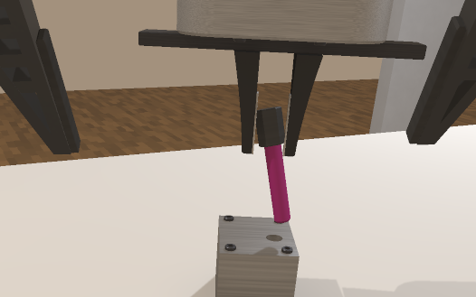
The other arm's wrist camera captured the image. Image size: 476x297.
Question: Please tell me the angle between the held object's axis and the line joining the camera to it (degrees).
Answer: 76°

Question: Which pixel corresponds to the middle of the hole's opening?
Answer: [274, 237]

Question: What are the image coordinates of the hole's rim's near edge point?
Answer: [273, 241]

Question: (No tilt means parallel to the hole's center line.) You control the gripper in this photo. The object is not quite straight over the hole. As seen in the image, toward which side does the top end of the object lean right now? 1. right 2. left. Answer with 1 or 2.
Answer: 2

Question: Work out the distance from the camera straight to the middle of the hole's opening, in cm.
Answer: 29.1 cm

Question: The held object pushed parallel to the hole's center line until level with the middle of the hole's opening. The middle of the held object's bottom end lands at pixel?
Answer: [280, 241]

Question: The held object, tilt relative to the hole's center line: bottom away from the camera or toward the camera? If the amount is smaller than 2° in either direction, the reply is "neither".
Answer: toward

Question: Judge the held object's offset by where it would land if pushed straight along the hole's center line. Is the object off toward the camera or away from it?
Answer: toward

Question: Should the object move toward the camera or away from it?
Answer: away

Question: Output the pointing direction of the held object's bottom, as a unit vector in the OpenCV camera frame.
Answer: [0.17, 0.94, 0.29]

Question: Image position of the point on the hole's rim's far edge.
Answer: [274, 234]

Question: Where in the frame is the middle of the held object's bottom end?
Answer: [282, 221]
